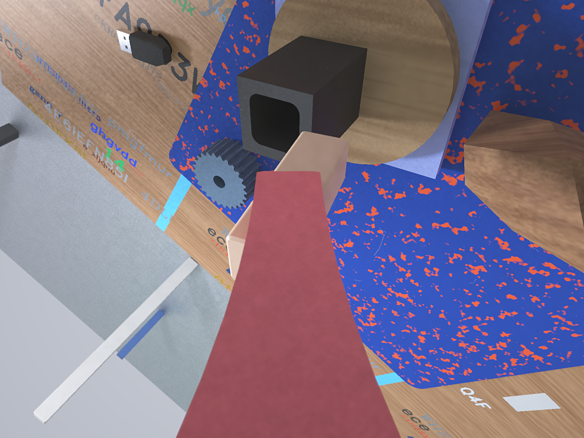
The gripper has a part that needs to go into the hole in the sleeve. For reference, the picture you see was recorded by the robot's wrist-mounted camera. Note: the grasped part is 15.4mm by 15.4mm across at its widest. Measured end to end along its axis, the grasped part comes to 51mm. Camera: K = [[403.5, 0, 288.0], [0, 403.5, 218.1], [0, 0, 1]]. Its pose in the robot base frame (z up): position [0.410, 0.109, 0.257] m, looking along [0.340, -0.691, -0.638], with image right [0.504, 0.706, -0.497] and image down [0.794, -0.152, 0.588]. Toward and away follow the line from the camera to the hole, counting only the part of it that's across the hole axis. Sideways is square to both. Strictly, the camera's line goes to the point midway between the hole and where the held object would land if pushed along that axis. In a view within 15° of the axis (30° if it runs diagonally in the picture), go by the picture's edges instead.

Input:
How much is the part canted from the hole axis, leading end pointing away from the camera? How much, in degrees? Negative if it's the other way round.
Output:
+6
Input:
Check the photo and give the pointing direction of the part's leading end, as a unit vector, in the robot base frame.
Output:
[-0.07, -0.13, -0.99]
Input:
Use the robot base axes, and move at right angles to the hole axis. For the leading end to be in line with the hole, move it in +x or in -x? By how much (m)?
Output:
-x, 0.014 m
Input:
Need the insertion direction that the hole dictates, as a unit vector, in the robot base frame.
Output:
[0.00, 0.00, -1.00]
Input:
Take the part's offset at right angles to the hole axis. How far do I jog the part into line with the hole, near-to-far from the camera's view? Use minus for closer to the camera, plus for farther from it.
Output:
+14 mm
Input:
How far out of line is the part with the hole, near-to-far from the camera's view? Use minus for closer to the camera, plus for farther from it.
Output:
-14 mm
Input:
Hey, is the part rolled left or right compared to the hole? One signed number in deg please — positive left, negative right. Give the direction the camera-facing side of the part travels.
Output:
0
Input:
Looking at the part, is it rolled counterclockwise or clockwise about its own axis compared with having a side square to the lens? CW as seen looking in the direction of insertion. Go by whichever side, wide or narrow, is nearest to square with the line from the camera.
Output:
Counterclockwise
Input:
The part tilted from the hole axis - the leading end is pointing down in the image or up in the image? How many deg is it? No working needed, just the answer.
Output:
Up, 6°
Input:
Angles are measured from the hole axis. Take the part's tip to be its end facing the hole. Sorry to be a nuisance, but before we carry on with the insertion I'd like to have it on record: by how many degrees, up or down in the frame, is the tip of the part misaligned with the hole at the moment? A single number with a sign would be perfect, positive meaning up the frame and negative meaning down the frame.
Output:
+6°
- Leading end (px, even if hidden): [323, 155]
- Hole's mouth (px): [274, 125]
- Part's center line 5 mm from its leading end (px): [318, 163]
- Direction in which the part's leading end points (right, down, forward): [0.36, -0.62, 0.70]
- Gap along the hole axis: 0.008 m
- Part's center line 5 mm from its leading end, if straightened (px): [316, 163]
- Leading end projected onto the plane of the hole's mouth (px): [334, 143]
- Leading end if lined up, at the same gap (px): [261, 135]
